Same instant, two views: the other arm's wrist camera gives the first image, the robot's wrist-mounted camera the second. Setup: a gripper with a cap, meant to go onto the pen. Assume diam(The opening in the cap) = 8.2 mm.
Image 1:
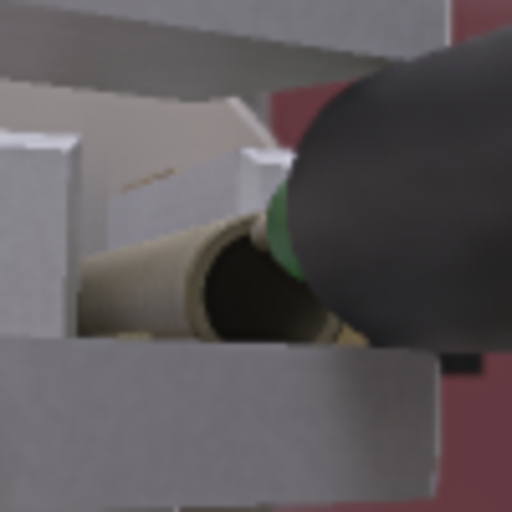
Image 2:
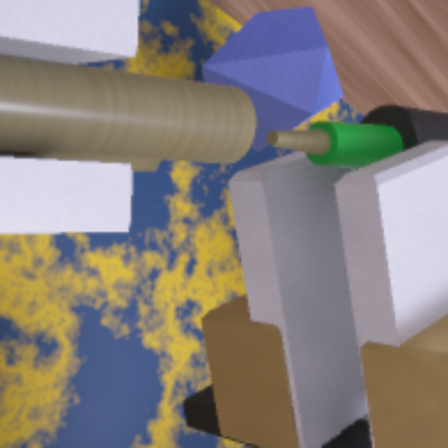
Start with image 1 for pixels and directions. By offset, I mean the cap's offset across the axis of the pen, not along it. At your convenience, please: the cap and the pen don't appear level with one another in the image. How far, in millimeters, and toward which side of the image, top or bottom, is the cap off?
Toward the bottom, 3.7 mm
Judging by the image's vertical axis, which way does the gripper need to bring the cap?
Up
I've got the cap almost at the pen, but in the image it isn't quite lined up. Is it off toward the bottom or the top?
bottom
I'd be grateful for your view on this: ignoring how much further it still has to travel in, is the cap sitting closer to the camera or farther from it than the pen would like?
farther
